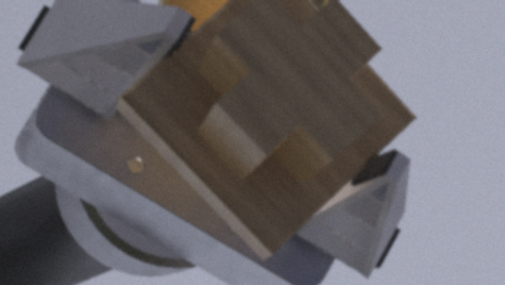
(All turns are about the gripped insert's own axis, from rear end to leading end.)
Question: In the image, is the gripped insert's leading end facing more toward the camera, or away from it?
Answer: toward

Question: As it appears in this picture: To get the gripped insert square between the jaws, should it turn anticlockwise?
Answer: yes

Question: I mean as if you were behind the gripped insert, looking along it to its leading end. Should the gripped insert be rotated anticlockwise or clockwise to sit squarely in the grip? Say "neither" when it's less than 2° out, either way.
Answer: clockwise

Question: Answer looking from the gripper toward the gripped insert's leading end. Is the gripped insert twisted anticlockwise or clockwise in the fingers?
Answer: anticlockwise
